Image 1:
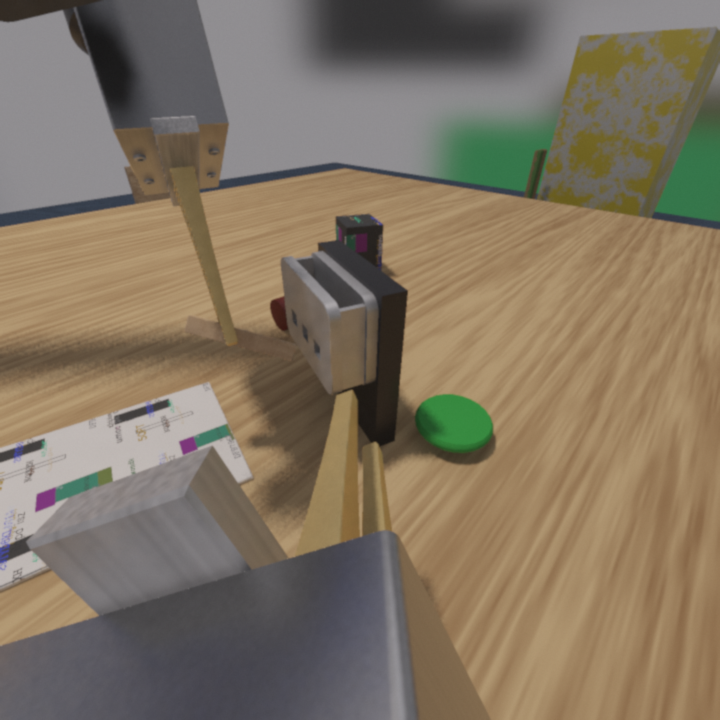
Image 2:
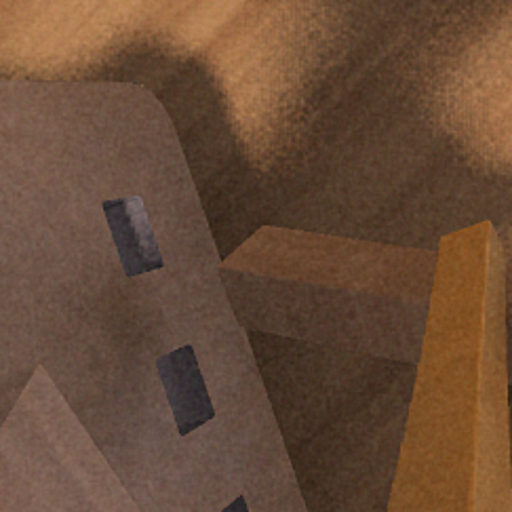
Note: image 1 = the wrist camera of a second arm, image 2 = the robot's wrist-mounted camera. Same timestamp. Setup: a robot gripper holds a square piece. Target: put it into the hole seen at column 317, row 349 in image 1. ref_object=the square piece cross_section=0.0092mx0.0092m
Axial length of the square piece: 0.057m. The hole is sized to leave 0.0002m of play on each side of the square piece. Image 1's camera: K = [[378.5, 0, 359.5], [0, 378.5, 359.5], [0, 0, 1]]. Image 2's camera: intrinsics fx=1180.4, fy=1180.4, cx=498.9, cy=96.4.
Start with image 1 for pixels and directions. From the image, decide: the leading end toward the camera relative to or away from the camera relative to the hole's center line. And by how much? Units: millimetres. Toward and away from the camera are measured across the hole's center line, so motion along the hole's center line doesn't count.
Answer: Away, 10.3 mm
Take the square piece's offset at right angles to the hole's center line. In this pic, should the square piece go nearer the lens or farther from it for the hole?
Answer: Nearer
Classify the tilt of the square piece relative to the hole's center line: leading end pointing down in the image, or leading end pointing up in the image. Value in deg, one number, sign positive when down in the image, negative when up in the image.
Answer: 30
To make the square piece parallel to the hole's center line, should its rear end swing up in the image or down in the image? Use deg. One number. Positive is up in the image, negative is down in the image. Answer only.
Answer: -30
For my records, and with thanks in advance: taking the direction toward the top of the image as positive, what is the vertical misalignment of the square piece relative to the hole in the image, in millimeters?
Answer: +1.6 mm
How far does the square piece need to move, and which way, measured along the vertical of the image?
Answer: 1.6 mm toward the bottom
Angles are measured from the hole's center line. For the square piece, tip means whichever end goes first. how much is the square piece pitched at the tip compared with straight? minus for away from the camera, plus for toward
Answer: +8°
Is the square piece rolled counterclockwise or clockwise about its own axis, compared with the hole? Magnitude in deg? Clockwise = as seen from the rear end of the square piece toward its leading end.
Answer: Counterclockwise, 25°
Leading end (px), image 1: (294, 352)
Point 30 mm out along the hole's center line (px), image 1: (262, 363)
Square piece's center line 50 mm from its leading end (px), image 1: (202, 327)
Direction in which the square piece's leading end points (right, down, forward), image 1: [0.93, 0.27, 0.23]
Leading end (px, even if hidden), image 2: (249, 274)
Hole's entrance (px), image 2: (133, 235)
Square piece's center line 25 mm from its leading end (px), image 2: (414, 305)
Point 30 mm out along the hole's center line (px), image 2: (355, 150)
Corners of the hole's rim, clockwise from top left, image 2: (100, 201), (140, 194), (164, 266), (126, 278)
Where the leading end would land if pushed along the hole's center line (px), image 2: (175, 301)
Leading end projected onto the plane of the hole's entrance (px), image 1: (311, 348)
